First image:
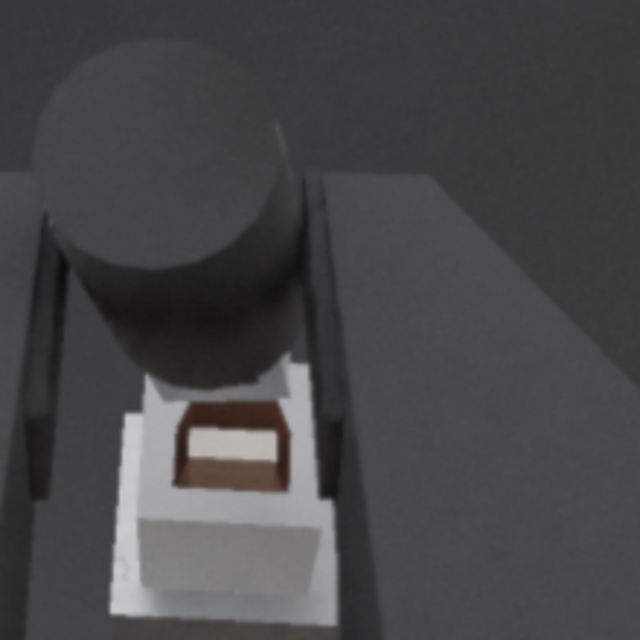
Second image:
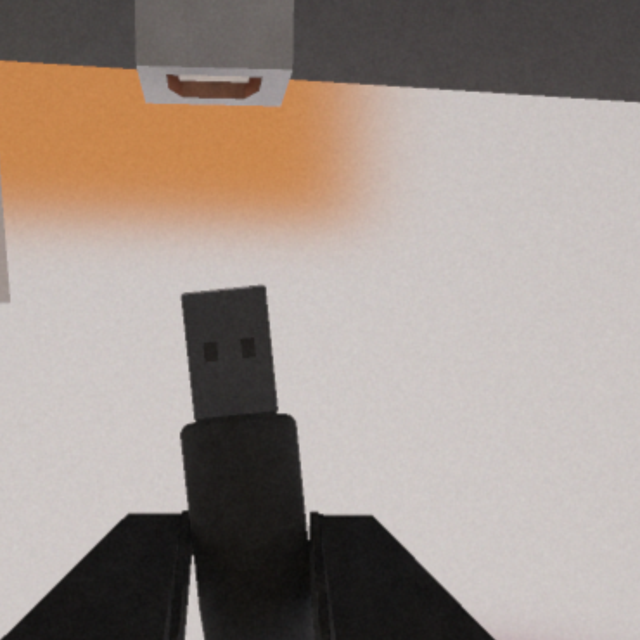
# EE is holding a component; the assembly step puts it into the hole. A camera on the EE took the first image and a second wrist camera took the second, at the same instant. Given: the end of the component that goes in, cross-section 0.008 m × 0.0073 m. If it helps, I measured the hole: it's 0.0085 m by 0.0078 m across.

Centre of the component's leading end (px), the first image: (226, 345)
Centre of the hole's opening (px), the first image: (233, 440)
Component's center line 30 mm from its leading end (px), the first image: (171, 196)
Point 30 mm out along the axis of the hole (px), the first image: (247, 248)
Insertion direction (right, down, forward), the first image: [-0.01, 0.43, 0.90]
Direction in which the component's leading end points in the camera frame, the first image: [0.10, 0.25, 0.96]
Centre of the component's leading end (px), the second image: (224, 297)
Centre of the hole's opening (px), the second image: (214, 87)
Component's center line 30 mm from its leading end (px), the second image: (256, 602)
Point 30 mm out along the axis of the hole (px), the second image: (215, 416)
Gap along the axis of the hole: 18.5 mm
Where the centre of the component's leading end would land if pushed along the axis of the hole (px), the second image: (223, 85)
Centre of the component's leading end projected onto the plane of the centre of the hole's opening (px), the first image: (220, 451)
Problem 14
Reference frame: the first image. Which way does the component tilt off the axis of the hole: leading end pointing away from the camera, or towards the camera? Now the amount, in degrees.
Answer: Away, 12°
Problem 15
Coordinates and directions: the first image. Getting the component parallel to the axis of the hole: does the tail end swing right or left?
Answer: Right
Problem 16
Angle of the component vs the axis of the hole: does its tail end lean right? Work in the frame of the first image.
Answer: No
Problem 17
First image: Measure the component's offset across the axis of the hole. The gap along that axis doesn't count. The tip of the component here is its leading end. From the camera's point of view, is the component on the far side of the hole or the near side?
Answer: The near side
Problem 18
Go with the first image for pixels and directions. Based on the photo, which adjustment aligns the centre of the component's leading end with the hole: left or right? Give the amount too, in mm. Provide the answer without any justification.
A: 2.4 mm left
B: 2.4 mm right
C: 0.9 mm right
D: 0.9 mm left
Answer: C
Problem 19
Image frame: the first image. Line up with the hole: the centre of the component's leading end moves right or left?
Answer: Right
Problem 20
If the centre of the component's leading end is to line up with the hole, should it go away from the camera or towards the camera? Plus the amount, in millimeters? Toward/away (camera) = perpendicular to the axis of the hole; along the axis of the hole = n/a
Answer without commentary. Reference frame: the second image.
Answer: Away, 0.9 mm
